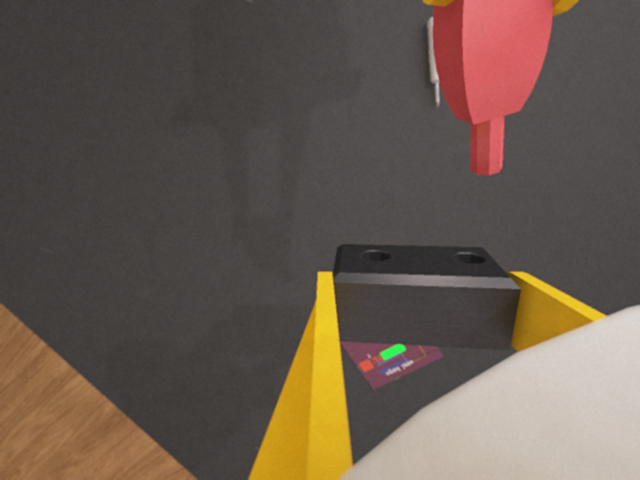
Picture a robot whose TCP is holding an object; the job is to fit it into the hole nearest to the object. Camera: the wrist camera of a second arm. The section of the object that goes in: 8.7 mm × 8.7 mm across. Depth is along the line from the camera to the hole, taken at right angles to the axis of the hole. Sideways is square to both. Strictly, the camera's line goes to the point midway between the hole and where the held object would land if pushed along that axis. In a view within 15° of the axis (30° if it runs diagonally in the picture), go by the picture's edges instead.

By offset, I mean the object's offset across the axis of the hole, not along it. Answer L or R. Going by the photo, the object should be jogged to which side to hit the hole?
L

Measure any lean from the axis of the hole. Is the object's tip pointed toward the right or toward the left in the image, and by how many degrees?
Toward the right, 5°

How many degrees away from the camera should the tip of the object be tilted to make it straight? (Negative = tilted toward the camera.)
-18°

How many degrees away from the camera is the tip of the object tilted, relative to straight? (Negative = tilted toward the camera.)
18°

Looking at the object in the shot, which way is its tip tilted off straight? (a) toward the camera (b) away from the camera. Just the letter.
b

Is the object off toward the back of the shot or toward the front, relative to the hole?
Toward the back
